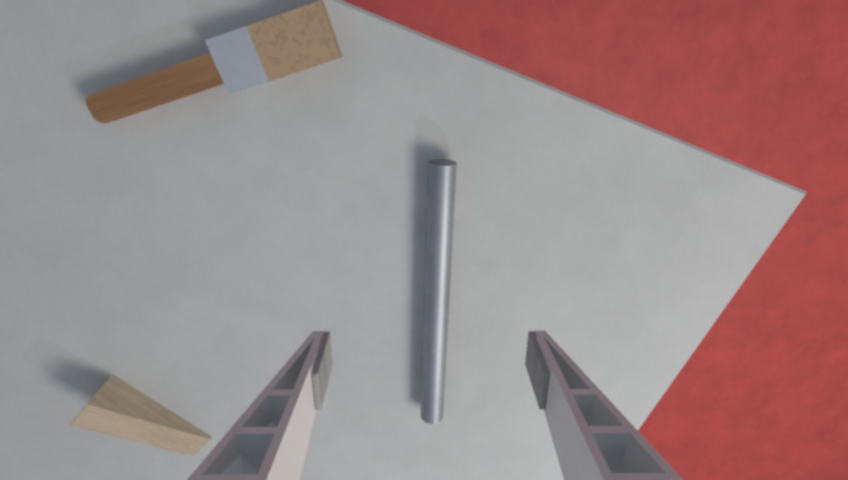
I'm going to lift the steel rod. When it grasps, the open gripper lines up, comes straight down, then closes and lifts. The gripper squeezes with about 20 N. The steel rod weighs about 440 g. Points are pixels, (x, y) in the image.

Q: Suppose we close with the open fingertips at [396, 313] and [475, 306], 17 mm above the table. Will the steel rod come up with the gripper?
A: No.
